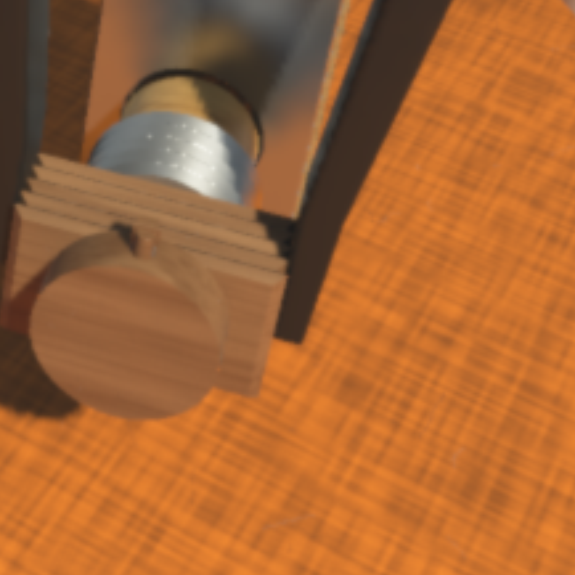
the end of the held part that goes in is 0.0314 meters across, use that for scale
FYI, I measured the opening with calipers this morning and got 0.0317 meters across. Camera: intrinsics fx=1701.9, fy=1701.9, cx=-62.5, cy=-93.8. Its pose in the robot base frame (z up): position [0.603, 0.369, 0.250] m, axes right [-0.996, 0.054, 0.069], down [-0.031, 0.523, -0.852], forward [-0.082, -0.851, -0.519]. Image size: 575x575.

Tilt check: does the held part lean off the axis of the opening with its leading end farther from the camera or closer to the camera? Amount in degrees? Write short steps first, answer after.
If it were straight, the held part would be seen about 38° from end-on
It's seen about 35° from end-on
Its rear end leans 38 - 35 = 3° closer to the camera, so its leading end points farther from the camera
Final answer: 3° farther

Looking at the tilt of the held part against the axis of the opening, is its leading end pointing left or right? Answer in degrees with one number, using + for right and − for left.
-3

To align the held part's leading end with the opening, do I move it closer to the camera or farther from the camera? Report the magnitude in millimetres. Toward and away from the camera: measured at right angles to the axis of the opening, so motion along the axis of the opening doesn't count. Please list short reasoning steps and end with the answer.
Leading end at (189, 133), opening at (191, 130)
Gap along the axis ≈ 1.4 mm
Pushed straight in, it lands at (191, 130)
Its miss has a component of 0.2 px closer to the camera
Scale that way ≈ 3.46 px/mm
Offset = 0.2 / 3.46 = 0.1 mm
Final answer: 0.1 mm farther

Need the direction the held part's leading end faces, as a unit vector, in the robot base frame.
[-0.35, -0.93, -0.05]

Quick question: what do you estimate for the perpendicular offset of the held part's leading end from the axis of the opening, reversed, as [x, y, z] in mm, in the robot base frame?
[0.0, 0.0, 0.0]

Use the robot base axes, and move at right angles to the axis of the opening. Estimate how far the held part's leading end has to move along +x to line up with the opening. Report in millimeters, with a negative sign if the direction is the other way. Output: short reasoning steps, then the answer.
Move right ≈ 0.0 mm, along [-0.90, 0.41, -0.17]
Move farther from the camera ≈ 0.0 mm, along [0.16, -0.07, -0.98]
x: 0.0 × -0.9 + 0.0 × 0.16 = 0.0 mm
Final answer: 0.0
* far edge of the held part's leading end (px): (168, 182)
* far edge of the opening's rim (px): (170, 179)
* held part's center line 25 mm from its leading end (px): (169, 197)
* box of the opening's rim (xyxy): [124, 71, 260, 187]
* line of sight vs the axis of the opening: 38°
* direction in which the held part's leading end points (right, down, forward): [0.30, -0.43, 0.85]
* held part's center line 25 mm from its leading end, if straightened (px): (161, 200)
